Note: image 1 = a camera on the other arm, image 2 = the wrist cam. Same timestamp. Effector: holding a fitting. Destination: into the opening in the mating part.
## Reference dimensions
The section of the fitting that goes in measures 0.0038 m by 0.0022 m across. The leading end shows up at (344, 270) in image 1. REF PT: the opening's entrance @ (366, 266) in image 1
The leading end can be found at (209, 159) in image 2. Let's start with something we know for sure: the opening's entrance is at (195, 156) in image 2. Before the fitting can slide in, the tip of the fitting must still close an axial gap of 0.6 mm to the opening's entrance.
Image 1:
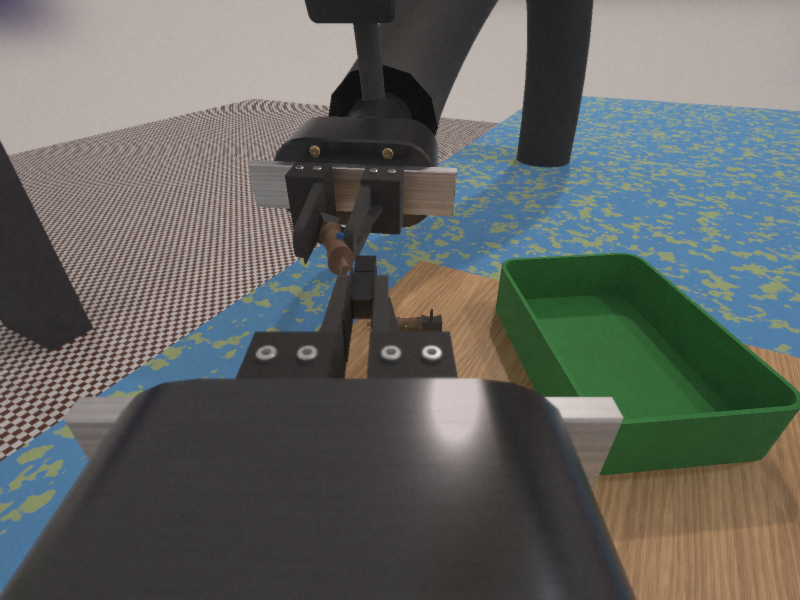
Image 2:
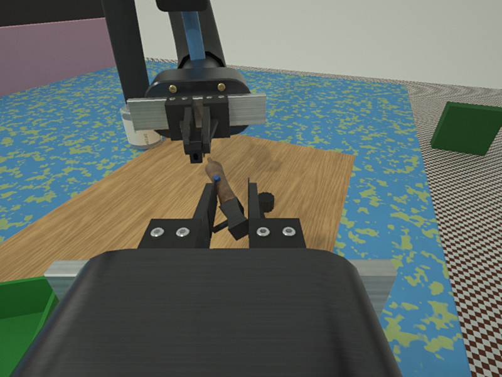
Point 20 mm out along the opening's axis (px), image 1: (369, 238)
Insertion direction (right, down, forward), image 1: [0.00, 0.56, -0.83]
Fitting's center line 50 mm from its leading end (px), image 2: (240, 228)
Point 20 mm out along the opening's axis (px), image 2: (193, 177)
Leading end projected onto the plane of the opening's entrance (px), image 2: (209, 159)
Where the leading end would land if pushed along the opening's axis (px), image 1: (344, 271)

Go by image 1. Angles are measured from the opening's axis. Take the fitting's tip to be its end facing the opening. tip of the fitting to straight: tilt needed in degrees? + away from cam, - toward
+10°

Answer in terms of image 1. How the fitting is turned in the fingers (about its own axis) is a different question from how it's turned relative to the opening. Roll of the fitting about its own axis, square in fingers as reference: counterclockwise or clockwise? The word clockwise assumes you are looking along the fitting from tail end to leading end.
Counterclockwise

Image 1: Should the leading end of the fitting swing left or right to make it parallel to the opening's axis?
Left

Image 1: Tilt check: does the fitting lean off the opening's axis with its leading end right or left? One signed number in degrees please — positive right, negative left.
+13

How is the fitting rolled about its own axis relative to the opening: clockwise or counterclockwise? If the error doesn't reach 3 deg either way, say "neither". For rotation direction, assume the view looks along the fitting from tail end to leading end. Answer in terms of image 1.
Counterclockwise

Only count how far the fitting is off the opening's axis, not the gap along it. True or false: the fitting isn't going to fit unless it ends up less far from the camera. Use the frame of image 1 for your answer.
True
